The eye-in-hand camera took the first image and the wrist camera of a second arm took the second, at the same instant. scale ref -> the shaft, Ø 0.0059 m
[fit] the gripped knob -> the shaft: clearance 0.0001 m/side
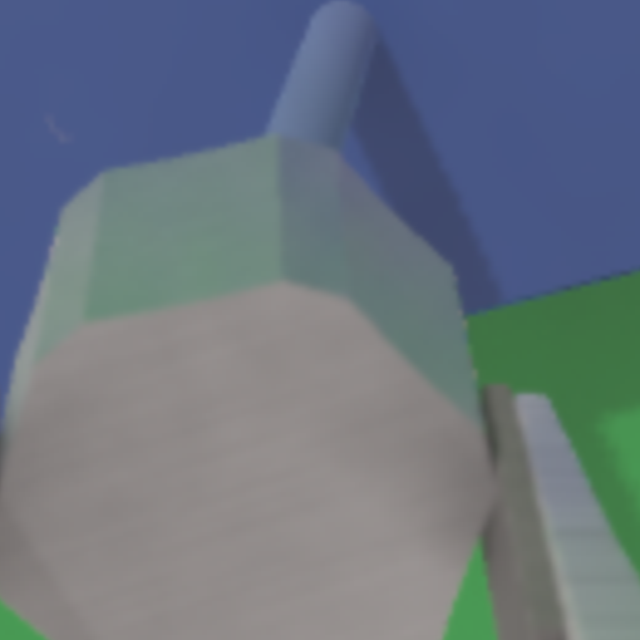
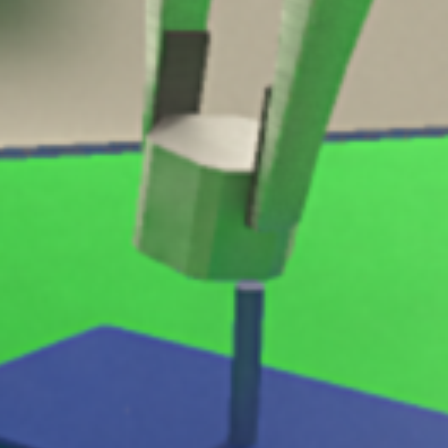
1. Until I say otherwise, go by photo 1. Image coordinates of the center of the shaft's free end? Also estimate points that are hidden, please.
[286, 191]
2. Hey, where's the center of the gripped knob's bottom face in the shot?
[239, 337]
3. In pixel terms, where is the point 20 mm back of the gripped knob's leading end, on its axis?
[238, 497]
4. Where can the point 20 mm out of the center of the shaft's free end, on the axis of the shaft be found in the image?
[238, 324]
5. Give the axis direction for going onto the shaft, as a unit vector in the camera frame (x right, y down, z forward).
[0.16, -0.26, 0.95]
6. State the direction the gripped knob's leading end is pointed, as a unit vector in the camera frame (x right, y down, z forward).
[-0.01, -0.26, 0.97]
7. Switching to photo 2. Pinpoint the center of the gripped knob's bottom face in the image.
[213, 248]
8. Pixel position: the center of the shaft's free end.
[250, 285]
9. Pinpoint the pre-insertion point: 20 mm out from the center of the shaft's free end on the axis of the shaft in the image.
[255, 185]
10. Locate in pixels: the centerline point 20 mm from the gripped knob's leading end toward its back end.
[229, 151]
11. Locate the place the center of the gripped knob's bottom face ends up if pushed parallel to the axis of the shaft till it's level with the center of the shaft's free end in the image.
[212, 288]
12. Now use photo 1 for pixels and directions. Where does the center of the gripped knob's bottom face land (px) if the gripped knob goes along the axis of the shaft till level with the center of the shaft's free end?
[258, 284]
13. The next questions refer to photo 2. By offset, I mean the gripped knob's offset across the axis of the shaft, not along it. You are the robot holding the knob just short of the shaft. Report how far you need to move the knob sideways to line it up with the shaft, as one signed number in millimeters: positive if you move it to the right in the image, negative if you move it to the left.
+7.3 mm
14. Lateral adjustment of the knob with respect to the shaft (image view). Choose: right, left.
Right
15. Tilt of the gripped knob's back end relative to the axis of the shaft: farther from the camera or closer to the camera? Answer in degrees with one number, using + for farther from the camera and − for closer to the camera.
-8
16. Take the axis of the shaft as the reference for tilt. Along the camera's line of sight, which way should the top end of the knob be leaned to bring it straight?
Away from the camera
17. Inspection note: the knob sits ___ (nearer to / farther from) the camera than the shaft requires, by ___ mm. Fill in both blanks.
Nearer to, 2.9 mm
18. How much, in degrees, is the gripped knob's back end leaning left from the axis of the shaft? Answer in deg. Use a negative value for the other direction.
-6
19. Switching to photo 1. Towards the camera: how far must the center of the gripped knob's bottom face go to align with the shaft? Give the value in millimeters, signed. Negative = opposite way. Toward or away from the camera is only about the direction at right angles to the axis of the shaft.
7.8
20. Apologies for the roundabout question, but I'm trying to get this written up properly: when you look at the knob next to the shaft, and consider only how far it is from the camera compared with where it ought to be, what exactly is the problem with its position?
It's too far from the camera
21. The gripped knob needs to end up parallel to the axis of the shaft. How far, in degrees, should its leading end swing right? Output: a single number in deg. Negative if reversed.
9
